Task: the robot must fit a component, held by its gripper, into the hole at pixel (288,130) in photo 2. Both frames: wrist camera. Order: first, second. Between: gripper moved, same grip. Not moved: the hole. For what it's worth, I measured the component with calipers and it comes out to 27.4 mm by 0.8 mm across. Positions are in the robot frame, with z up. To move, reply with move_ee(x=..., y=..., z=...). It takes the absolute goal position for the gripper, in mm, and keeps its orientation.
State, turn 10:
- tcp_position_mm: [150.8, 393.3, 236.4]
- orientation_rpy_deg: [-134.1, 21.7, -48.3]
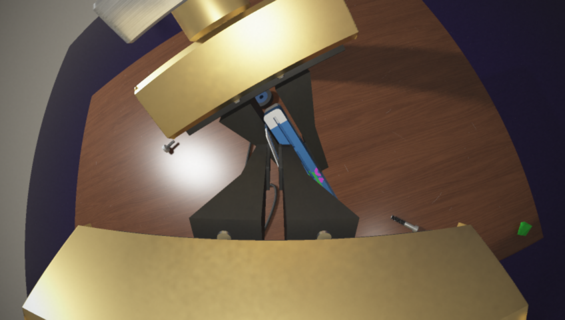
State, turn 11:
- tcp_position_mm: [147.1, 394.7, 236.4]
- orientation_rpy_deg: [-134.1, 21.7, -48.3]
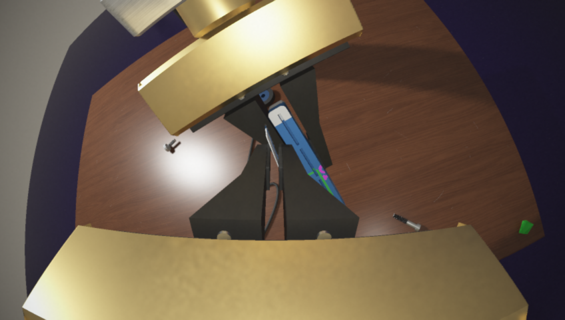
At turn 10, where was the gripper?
[150.8, 393.3, 236.4]
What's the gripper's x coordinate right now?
147.1
